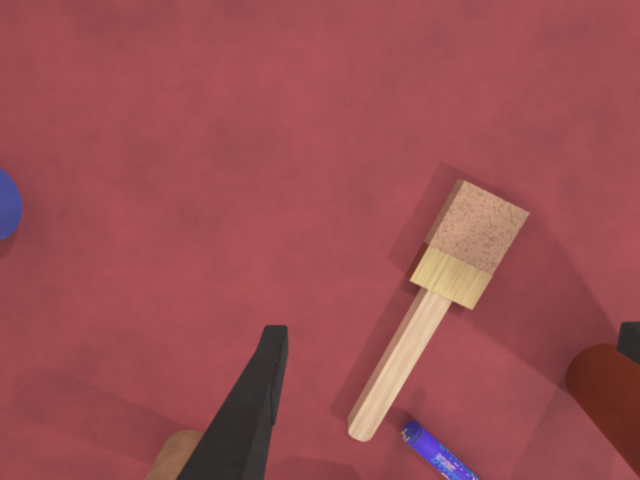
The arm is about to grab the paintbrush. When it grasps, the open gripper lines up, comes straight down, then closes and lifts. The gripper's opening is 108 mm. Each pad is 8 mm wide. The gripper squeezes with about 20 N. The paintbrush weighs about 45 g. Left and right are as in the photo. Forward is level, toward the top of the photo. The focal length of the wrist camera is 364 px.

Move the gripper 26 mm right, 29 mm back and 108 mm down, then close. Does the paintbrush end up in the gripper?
No

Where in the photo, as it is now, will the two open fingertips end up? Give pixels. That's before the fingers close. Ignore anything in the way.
(346, 300) and (516, 298)

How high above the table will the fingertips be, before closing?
19 mm
